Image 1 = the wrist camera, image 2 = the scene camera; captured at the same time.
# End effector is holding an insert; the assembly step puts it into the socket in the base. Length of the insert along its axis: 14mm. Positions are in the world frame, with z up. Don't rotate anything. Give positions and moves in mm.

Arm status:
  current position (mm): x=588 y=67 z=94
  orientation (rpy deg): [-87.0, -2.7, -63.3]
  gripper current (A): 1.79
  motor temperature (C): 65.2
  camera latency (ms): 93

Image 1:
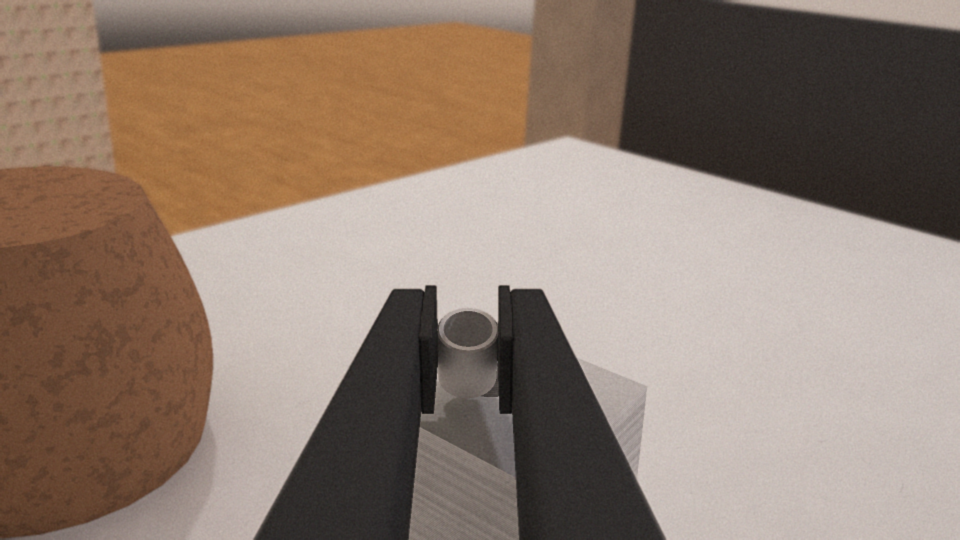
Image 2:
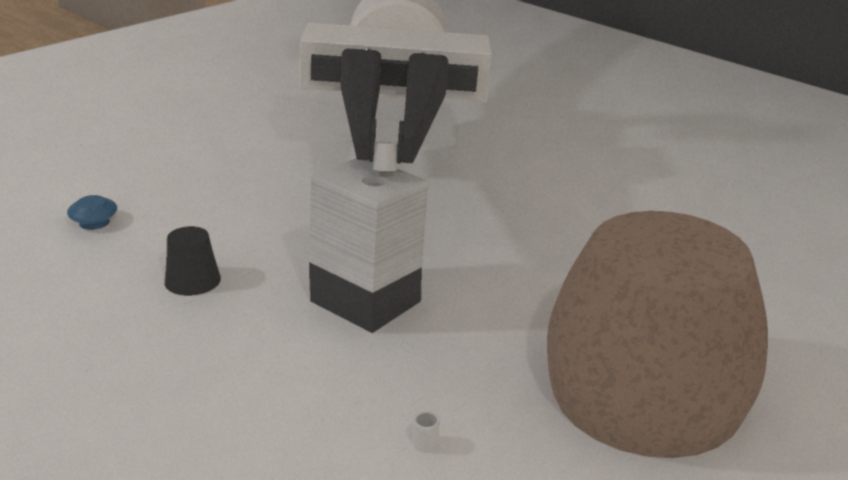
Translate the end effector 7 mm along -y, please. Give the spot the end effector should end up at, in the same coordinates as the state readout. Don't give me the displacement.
x=588 y=60 z=94
